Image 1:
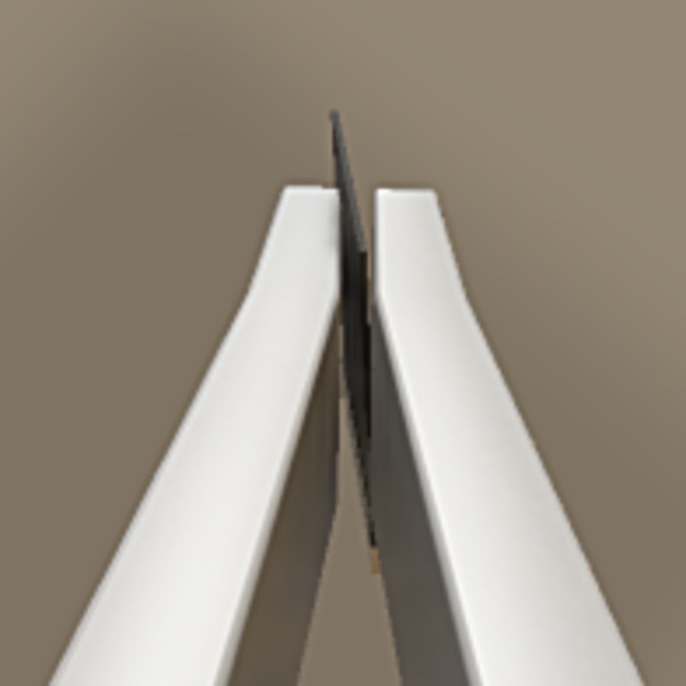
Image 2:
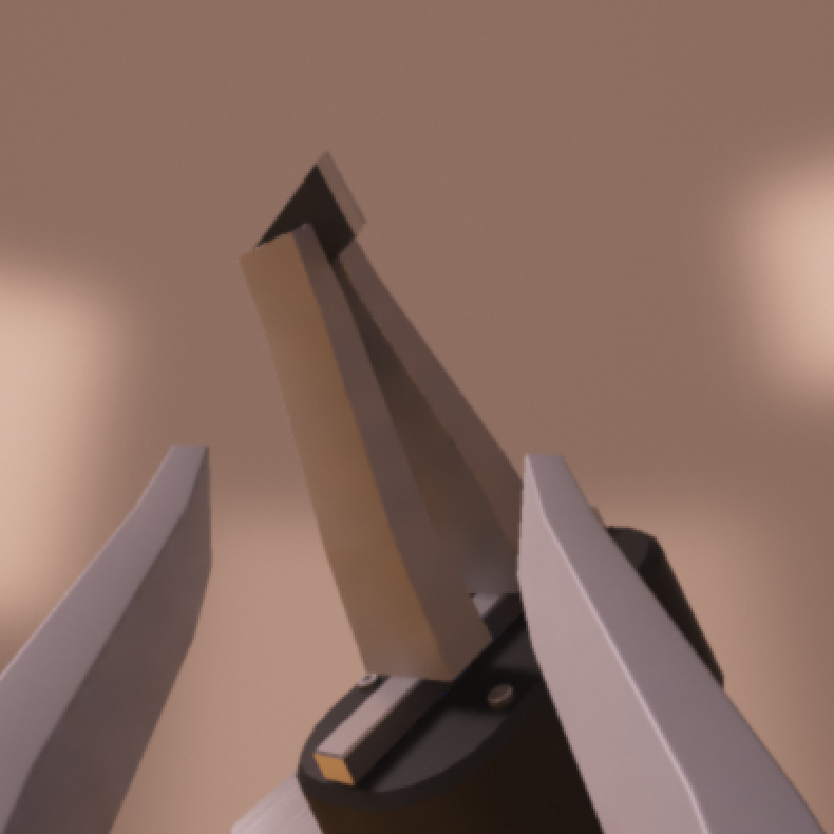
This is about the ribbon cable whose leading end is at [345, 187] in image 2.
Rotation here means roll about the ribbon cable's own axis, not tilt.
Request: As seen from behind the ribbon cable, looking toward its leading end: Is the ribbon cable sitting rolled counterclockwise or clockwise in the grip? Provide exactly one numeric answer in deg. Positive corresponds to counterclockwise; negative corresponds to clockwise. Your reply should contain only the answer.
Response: +9.6
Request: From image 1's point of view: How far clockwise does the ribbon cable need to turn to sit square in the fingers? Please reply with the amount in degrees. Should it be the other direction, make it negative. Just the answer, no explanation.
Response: +9.6
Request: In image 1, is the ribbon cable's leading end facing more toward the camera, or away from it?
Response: away
